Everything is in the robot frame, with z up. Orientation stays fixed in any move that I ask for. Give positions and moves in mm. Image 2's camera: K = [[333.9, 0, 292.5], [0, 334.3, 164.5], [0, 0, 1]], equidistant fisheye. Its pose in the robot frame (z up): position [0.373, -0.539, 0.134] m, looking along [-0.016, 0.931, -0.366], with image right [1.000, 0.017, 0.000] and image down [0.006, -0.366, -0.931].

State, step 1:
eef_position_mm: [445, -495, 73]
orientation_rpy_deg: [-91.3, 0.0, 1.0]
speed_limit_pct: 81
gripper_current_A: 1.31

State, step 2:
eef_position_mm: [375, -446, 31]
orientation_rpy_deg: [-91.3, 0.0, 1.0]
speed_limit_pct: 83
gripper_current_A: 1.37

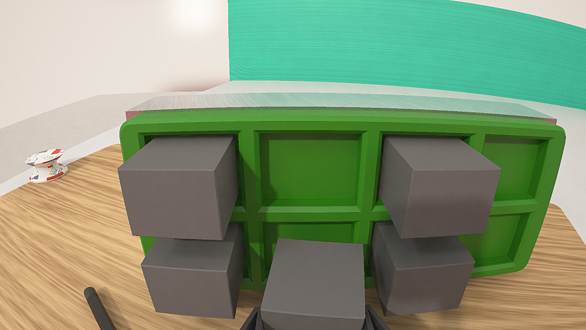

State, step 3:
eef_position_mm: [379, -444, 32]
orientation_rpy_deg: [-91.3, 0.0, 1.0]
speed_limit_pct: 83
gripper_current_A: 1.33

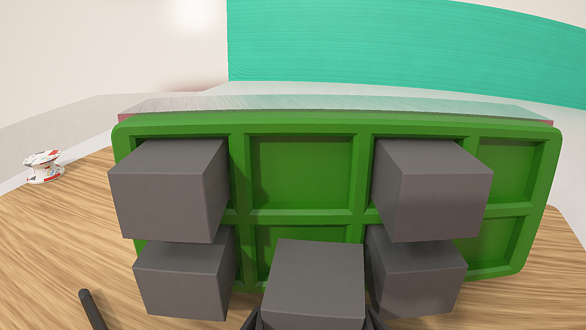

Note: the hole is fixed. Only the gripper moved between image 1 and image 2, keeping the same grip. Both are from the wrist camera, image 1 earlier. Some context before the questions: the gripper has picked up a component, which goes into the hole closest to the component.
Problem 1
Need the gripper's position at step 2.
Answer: [375, -446, 31]
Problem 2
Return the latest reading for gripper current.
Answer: 1.33 A
